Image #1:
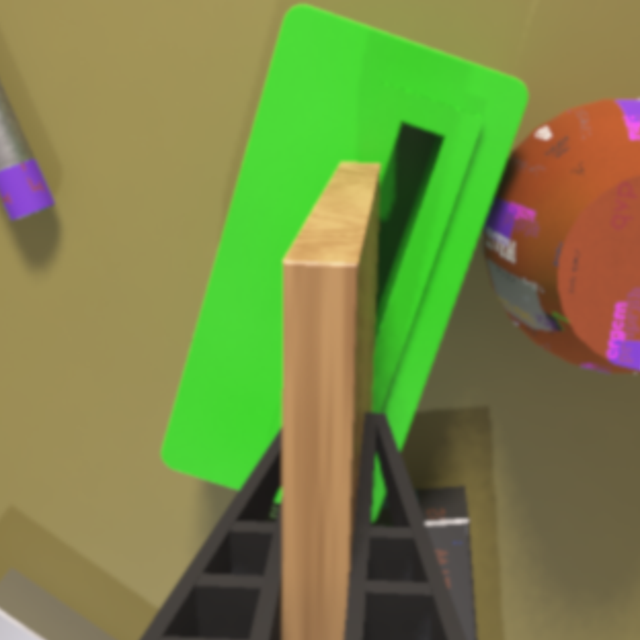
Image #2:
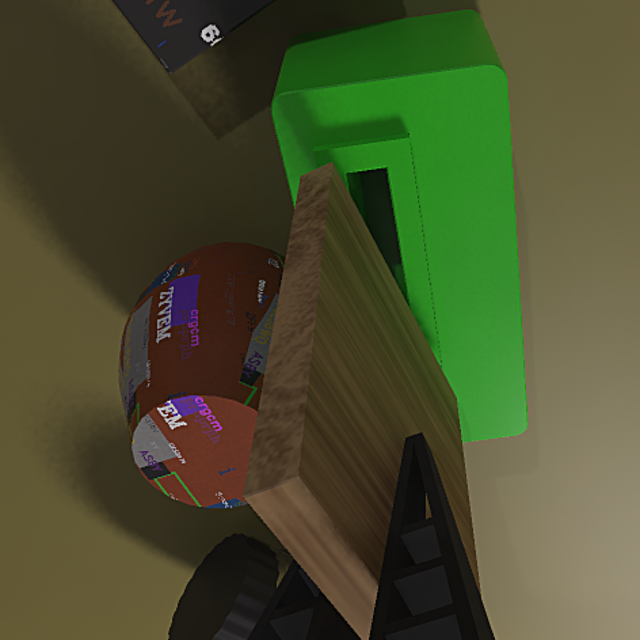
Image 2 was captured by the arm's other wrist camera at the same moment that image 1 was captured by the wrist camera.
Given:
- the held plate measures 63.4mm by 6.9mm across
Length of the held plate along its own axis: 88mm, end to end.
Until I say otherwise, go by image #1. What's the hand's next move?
Twist the held plate 16.3 degrees clockwise, as seen from its back end. Shift the held plate 2.1 mm right and 6.2 mm up in the image. Then guide it straight in.
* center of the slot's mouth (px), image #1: [368, 294]
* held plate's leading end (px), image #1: [355, 334]
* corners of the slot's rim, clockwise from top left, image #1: [402, 122], [445, 137], [338, 449], [298, 436]
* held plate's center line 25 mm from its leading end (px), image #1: [348, 376]
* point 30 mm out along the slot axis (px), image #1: [360, 335]
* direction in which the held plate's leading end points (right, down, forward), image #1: [0.01, -0.31, 0.95]
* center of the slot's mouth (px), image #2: [390, 306]
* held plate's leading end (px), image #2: [386, 297]
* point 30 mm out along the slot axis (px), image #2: [393, 386]
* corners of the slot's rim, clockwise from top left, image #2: [345, 173], [386, 168], [426, 413], [393, 417]
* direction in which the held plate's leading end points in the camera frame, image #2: [-0.06, -0.63, 0.78]
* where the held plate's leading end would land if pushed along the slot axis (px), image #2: [386, 281]
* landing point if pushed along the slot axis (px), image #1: [357, 325]
